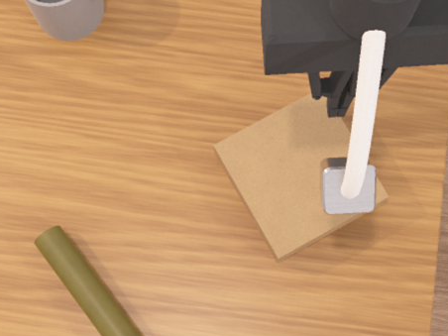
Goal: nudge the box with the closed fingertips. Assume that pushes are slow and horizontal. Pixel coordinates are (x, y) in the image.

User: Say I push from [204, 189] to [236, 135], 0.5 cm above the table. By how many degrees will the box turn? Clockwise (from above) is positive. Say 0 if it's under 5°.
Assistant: 24

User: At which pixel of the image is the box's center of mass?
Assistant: [299, 175]

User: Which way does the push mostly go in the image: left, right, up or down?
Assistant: up
